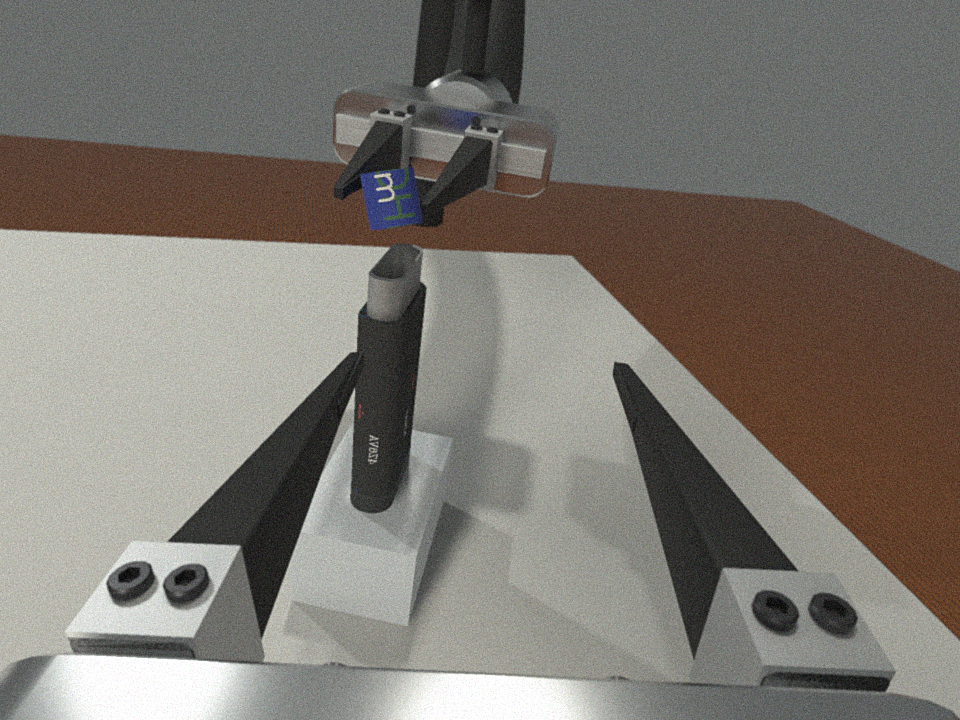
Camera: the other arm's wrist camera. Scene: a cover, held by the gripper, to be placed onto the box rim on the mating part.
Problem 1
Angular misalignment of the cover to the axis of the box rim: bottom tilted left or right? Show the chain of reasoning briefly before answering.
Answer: Bottom at [394, 223]
10 mm back along its center line: [390, 197]
If it were straight, that would be at [396, 198]
The difference has a component of 6.5 px left
At about 2.66 px/mm, that's 6.5 / 2.66 = 2.4 mm
Its top leans asin(2.4 / 10) = 14° that way, so its bottom points right
Answer: right
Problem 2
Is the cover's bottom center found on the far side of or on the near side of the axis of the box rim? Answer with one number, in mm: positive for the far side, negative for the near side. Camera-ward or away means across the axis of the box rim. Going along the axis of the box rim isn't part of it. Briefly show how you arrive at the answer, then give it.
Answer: Bottom at [394, 223], box rim at [397, 261]
Gap along the axis ≈ 13.0 mm
Pushed straight on, it lands at [392, 255]
Its miss has a component of 4.8 px to the far side
Scale that way ≈ 0.92 px/mm
Offset = 4.8 / 0.92 = 5.2 mm
Answer: 5.2
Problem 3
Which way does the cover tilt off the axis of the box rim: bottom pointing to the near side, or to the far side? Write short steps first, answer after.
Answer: If it were straight, the cover would be seen about 72° from end-on
It's seen about 87° from end-on
Its top leans 87 - 72 = 15° to the far side, so its bottom points to the near side
Answer: near side
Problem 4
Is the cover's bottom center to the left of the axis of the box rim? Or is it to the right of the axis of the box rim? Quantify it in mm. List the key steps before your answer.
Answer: Bottom at [394, 223], box rim at [397, 261]
Gap along the axis ≈ 13.0 mm
Pushed straight on, it lands at [392, 255]
Its miss has a component of 5.3 px left
Scale that way ≈ 2.56 px/mm
Offset = 5.3 / 2.56 = 2.1 mm
Answer: 2.1 mm left
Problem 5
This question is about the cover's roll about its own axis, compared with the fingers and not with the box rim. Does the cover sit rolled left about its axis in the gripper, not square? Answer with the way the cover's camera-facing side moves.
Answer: no
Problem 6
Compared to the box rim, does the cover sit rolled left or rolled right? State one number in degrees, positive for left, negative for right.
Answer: -19
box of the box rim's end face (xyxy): [369, 243, 422, 281]
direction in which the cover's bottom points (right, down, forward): [0.14, 0.95, 0.29]
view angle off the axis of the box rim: 69°
